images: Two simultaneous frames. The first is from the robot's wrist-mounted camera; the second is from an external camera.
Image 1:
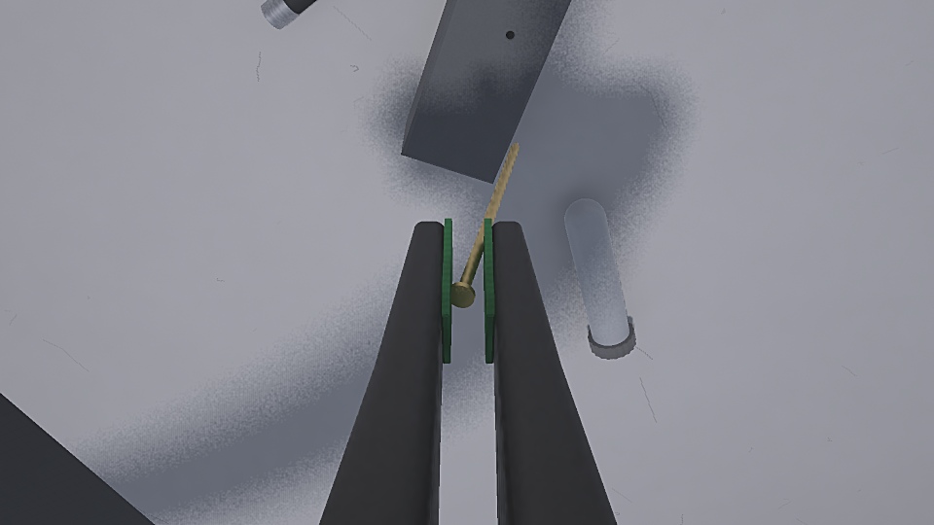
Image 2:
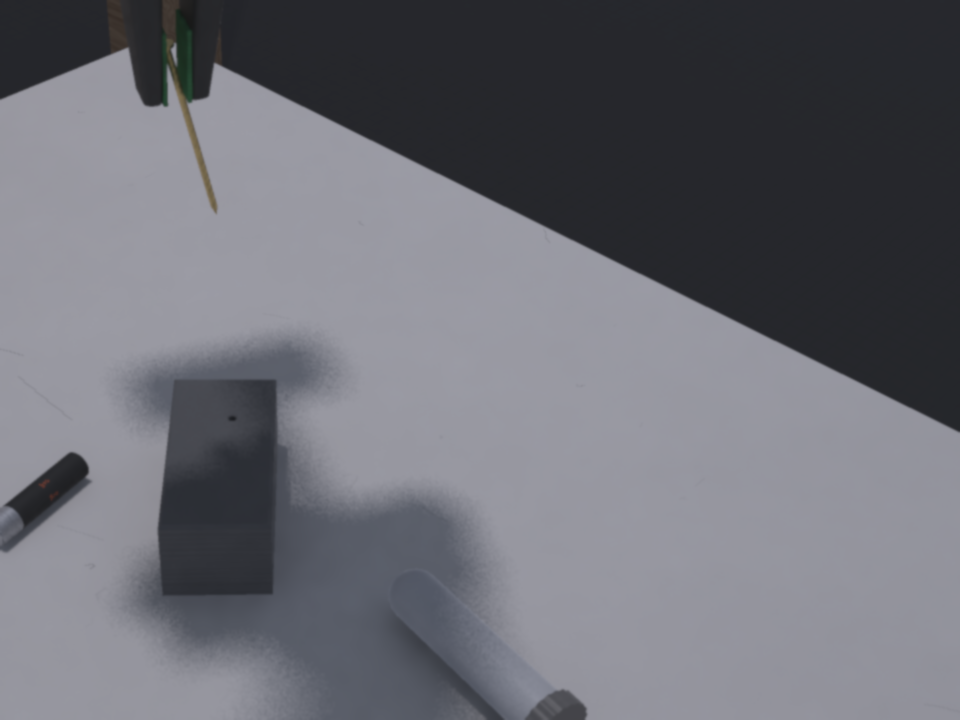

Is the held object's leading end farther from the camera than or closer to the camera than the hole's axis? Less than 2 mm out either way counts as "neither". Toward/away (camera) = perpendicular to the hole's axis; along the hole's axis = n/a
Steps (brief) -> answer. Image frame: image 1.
Image 1: tip at x=517, y=142, hole at x=510, y=35
Image 2: tip at x=216, y=214, hole at x=232, y=417
Let g be the gap along the axis, d the offset away from image 1's camera, and s the offset to the right in image 1
s ≈ -2.1 mm
In image 1 it looks 24.7 mm out along the axis: 0.31 g + 0.95 d + 0.01 s = 24.7
In image 2 it looks 65.0 mm out along the axis: 0.77 g - 0.57 d + 0.27 s = 65.0
Solving: g = 84.1 mm, d = -1.4 mm
Answer: neither
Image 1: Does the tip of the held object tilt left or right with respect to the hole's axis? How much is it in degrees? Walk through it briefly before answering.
Tip at x=517, y=142
50 mm back along its center line: x=475, y=255
If it were straight, that would be at x=531, y=259
The difference has a component of 54.8 px left
At about 5.36 px/mm, that's 54.8 / 5.36 = 10.2 mm
Its tail end leans asin(10.2 / 50) = 12° that way, so its tip points right
Answer: Right, 12°
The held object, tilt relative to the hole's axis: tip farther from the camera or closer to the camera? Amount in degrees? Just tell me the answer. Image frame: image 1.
Farther, 2°
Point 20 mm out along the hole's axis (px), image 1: x=513, y=55
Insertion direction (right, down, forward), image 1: [0.00, -0.57, 0.82]
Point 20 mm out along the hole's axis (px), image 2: x=230, y=372
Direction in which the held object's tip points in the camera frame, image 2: [0.13, 0.73, 0.67]
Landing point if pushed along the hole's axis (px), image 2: x=225, y=417
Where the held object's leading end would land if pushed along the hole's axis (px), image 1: x=503, y=33
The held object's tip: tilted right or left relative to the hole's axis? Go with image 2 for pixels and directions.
Right
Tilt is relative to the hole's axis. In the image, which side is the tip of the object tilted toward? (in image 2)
Right
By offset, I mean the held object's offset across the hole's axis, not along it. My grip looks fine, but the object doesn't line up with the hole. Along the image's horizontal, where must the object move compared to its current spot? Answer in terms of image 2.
To the right of it.
